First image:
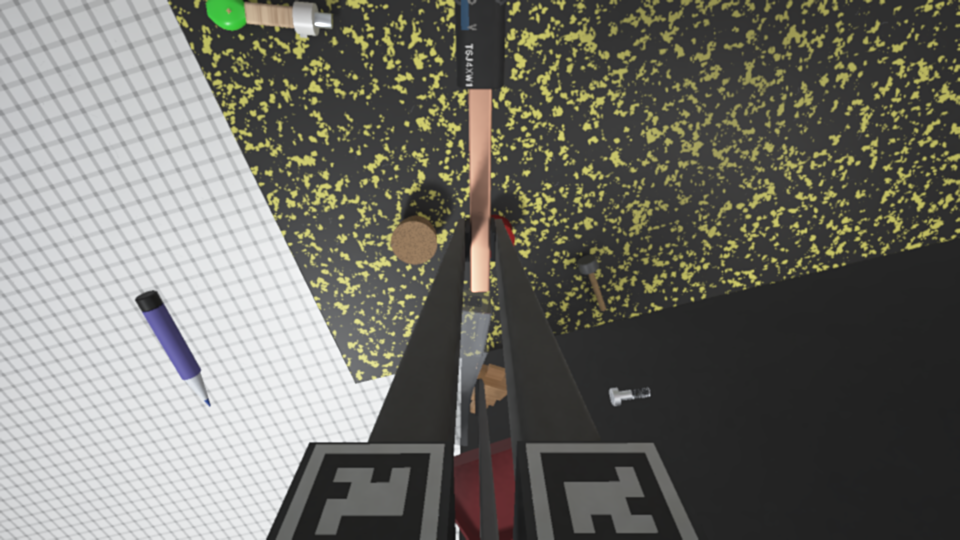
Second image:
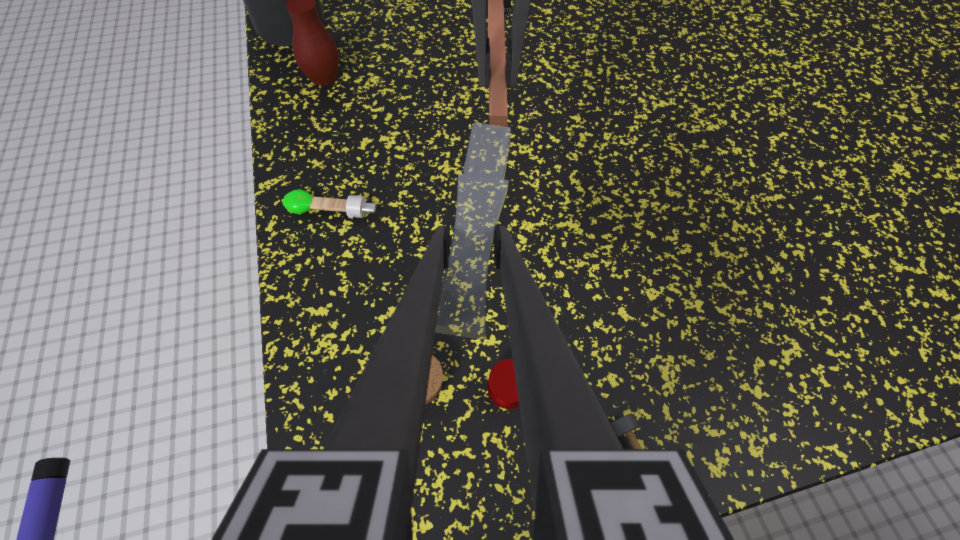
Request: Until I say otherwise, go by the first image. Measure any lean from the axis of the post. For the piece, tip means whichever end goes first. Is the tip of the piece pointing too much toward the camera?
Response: Yes
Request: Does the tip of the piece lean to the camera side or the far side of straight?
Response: It leans to the camera side, by 2°.
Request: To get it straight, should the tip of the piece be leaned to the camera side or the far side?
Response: Lean it 2° to the far side.
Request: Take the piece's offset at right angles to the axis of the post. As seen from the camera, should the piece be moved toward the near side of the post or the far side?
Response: near
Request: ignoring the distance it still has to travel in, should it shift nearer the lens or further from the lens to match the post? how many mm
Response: nearer the lens, 0.8 mm
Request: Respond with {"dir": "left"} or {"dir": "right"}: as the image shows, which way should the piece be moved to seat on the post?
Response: {"dir": "right"}
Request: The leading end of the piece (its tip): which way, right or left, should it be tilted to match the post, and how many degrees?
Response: Left, 9°
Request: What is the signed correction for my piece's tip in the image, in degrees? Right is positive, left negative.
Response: -9°
